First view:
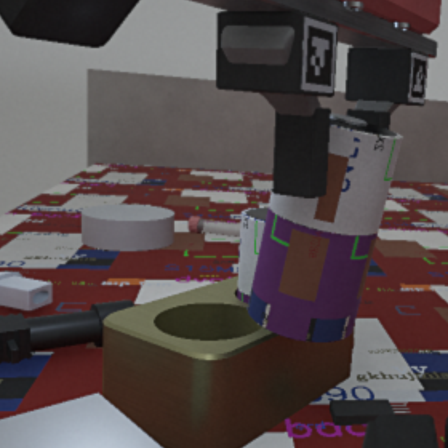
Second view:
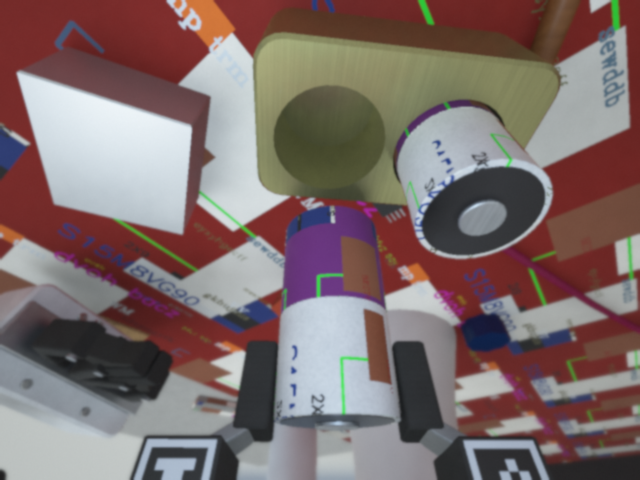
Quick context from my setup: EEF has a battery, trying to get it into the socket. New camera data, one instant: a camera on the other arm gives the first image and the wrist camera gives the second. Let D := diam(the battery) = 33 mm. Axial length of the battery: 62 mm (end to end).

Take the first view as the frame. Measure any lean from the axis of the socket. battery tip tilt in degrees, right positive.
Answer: -8
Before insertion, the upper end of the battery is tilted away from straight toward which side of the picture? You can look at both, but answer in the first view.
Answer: Right
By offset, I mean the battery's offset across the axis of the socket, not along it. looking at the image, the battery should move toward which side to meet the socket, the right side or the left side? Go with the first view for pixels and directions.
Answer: the left side
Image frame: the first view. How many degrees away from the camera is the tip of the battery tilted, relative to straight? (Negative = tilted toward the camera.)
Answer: 5°
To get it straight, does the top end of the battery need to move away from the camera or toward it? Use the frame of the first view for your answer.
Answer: Away
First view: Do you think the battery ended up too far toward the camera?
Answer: Yes
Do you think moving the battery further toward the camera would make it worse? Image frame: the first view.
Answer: Yes
